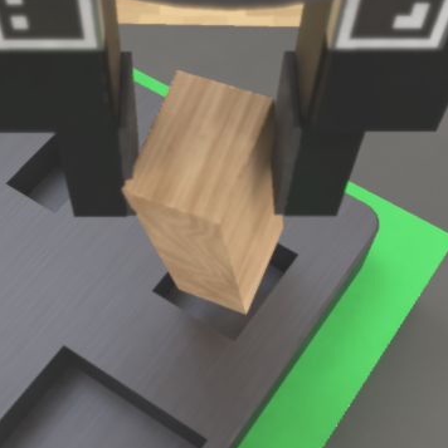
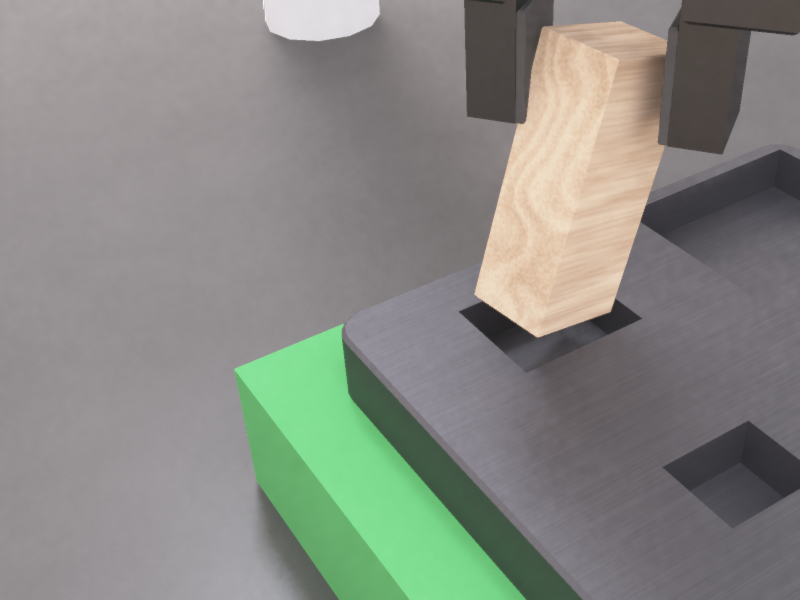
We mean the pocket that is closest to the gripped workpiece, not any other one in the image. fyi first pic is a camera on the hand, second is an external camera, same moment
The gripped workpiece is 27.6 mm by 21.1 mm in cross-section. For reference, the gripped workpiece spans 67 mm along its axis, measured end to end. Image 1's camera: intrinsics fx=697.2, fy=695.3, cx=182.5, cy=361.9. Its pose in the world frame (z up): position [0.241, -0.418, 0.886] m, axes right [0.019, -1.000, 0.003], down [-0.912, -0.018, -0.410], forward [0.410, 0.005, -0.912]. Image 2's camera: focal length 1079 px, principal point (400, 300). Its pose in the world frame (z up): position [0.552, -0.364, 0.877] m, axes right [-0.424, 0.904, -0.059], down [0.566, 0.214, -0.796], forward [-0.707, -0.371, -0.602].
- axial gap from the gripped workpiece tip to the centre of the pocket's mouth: 4 mm
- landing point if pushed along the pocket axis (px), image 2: (542, 318)
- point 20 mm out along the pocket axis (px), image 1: (230, 233)
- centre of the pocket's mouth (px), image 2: (549, 315)
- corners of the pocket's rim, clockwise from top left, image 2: (458, 311), (569, 263), (642, 318), (526, 372)
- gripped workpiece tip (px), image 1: (230, 259)

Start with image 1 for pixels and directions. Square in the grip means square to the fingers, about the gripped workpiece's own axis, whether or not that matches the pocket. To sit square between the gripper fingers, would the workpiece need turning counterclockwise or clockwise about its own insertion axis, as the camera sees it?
Counterclockwise

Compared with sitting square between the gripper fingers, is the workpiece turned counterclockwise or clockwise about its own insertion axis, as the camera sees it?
Clockwise
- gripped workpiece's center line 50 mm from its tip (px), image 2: (598, 112)

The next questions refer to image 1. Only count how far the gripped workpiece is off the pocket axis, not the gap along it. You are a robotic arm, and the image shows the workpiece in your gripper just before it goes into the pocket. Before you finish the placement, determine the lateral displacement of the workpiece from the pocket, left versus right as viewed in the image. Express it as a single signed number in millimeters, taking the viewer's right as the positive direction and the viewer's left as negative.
+1 mm

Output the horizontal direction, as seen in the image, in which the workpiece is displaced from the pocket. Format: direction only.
right
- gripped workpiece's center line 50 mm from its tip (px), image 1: (208, 182)

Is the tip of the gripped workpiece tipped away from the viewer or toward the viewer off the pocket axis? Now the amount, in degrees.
away, 14 degrees

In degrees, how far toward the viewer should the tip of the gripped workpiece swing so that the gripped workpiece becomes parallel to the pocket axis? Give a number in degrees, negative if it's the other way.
14

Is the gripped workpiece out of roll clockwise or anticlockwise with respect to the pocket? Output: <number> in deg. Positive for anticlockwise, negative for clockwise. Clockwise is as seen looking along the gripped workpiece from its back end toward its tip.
10

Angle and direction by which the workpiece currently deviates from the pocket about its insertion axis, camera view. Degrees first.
10° counterclockwise
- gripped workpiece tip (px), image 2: (542, 304)

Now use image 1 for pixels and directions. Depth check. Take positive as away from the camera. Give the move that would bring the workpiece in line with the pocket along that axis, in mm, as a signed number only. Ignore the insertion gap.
-2

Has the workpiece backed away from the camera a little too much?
Yes
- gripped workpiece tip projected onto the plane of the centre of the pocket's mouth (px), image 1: (230, 267)
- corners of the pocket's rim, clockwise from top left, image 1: (218, 209), (298, 254), (234, 341), (151, 291)

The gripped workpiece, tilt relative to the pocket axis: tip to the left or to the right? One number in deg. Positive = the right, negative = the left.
8
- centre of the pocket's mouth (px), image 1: (226, 272)
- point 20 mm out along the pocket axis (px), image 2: (551, 248)
